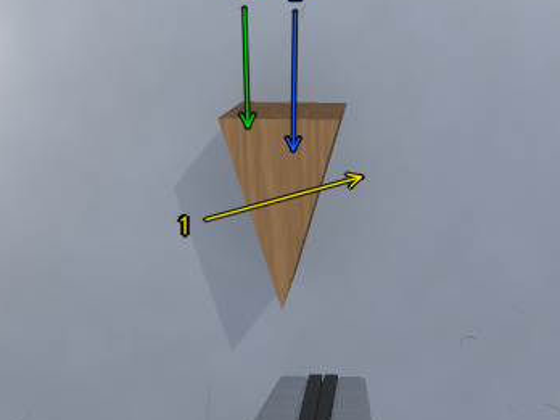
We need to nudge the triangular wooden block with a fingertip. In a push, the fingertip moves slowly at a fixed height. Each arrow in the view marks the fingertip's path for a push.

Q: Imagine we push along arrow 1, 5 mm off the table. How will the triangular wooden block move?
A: It slides, and turns counterclockwise by about 70° (seen from above).
